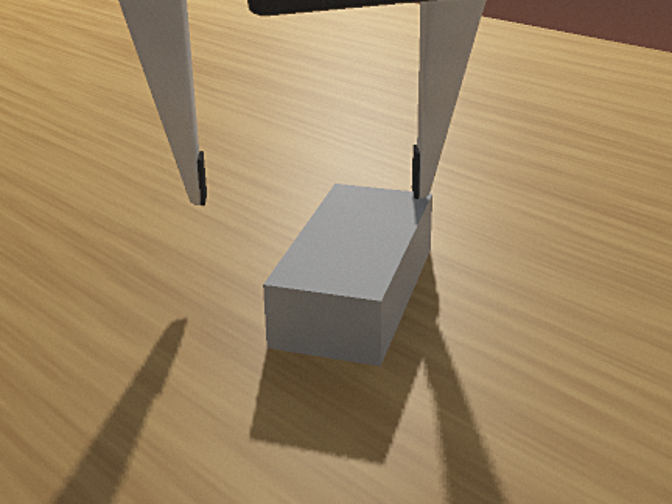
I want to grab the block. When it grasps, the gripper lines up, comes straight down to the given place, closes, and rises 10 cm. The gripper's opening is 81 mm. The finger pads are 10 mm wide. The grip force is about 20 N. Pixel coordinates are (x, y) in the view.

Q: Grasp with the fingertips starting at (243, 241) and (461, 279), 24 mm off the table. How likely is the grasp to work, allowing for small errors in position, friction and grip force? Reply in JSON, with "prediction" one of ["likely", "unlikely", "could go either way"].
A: {"prediction": "could go either way"}
